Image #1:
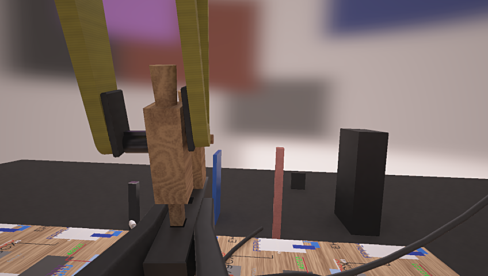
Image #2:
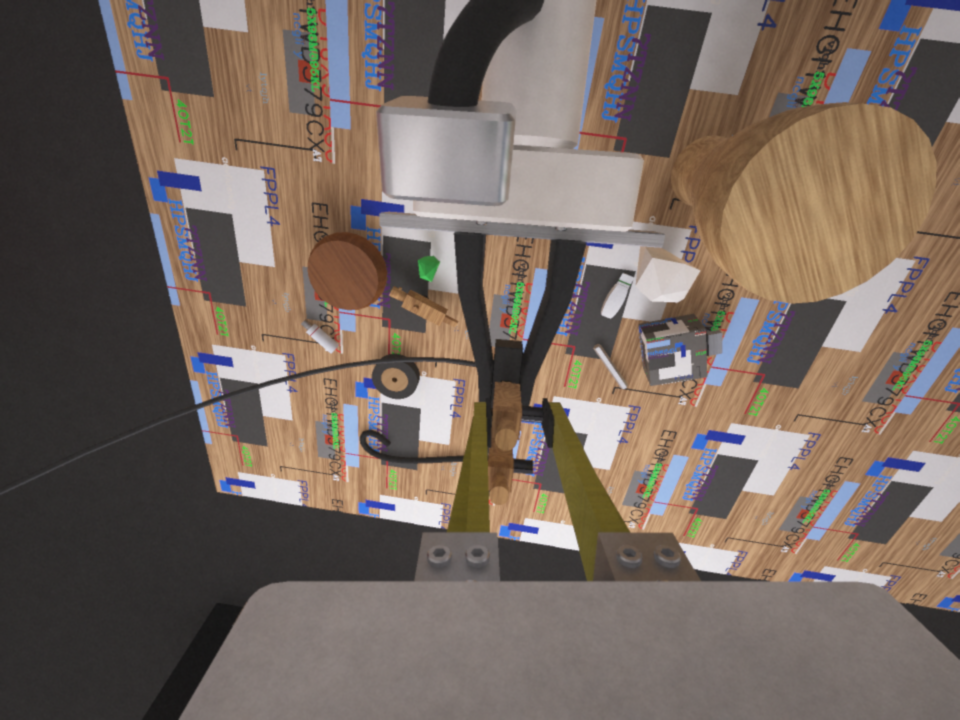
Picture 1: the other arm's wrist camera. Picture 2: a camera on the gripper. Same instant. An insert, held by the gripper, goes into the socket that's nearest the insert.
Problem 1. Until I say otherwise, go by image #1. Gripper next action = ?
It's lined up and straight, so push it straight in.
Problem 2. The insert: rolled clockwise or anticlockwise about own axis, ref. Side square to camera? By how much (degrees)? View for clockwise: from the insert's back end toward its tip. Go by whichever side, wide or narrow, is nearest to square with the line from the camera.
Can't tell exactly from this view: probably between 26.0° clockwise and 6.0° anticlockwise. A closer look or another angle would help.
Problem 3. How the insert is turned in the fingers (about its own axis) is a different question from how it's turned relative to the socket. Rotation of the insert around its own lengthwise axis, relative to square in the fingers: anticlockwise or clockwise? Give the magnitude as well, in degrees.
clockwise, 4.1°
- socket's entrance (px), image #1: [178, 222]
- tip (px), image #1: [178, 222]
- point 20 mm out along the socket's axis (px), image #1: [174, 176]
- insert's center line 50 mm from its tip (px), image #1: [165, 92]
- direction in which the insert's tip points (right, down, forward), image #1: [0.00, 0.95, 0.32]
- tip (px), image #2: [506, 386]
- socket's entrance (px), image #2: [506, 386]
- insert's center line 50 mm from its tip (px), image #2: [506, 429]
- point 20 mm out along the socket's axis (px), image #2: [505, 401]
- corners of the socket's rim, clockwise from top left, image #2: [501, 380], [511, 381], [510, 391], [500, 390]
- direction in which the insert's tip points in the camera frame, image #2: [0.06, -0.28, 0.96]
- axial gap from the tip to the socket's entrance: 0.2 mm
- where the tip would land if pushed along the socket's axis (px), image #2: [506, 386]
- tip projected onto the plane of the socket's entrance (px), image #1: [178, 222]
